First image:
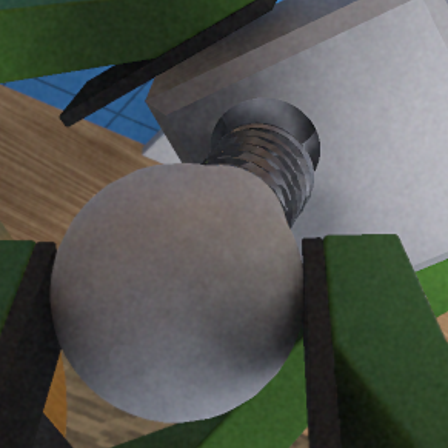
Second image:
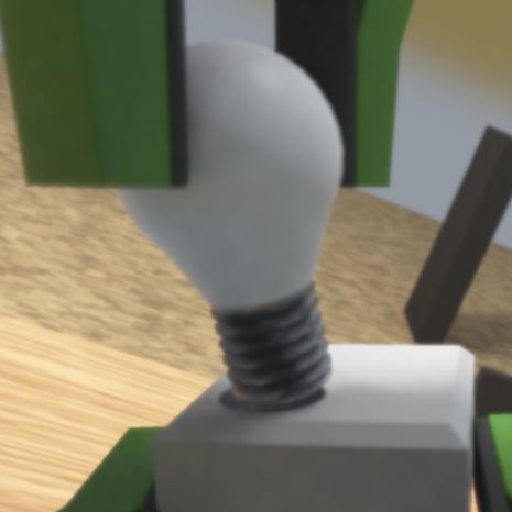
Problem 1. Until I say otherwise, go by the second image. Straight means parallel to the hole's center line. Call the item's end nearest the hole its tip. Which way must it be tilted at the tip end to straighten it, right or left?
left

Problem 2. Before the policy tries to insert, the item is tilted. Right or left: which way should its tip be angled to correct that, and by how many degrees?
Left, 10 degrees

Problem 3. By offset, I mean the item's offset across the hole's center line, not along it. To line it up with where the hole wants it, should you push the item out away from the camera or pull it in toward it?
Push out

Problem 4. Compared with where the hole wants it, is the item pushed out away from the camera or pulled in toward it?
Pulled in

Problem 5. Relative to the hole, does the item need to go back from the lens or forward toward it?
Back from the lens, 1.1 mm.

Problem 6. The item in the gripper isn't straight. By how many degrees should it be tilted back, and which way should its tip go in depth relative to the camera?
10°, tip toward the camera

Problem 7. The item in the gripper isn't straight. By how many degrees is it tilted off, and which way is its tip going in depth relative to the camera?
10°, tip away from the camera

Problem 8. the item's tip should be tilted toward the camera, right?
yes

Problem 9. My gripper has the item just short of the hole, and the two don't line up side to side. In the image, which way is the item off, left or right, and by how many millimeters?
Right, 1.3 mm

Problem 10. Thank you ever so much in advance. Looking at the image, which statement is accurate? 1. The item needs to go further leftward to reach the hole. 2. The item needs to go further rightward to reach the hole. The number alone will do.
1
